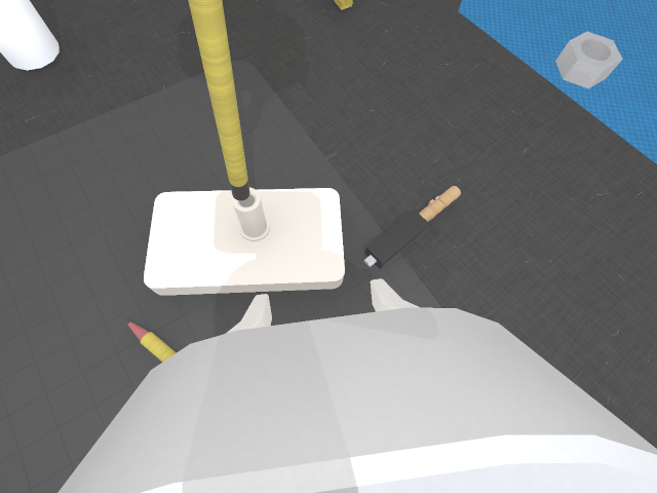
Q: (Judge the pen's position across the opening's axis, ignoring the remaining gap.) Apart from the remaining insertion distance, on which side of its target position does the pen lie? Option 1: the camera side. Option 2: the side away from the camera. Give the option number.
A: 1
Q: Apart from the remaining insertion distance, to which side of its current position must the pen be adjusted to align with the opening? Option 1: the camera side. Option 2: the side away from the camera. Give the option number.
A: 2
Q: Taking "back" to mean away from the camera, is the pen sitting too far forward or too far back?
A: too far forward
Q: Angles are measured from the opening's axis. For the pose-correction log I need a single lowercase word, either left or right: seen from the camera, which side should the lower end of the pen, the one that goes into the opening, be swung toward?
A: right
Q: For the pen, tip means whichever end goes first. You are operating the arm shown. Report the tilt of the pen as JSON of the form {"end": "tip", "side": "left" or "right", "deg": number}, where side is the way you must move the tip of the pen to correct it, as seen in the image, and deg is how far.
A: {"end": "tip", "side": "right", "deg": 4}
